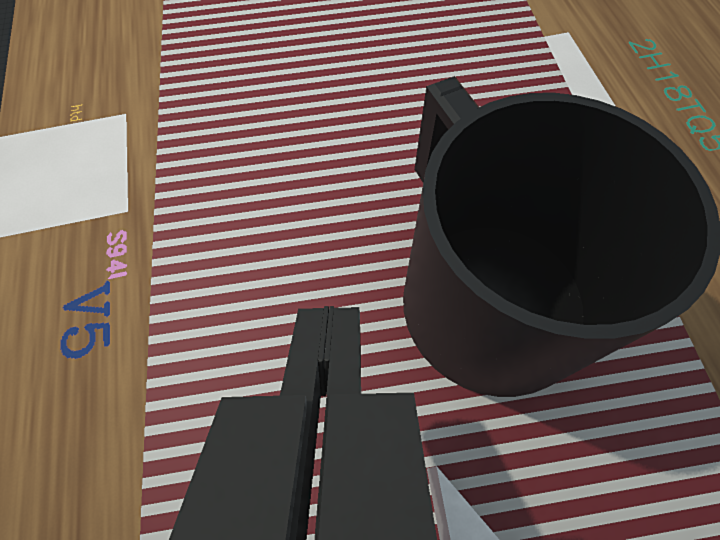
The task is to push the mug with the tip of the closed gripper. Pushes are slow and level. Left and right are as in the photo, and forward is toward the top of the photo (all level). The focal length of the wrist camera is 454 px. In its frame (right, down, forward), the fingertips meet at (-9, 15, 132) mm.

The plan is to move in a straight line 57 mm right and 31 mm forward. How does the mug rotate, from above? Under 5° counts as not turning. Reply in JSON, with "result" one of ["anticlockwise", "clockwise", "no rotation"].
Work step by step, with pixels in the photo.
The push goes from (330, 322) to (513, 229).
In the photo, it goes mostly right.
The center of mass is at (508, 258). Projected to the push's height, it's at (534, 216).
The push's line passes through the center of mass.
Pushing right, through the center of mass, slides it with almost no turn.
Answer: {"result": "no rotation"}

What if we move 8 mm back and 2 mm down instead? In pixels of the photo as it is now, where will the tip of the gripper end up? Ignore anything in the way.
(330, 350)

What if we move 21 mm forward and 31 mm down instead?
(338, 295)

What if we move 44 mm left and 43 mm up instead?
(102, 257)
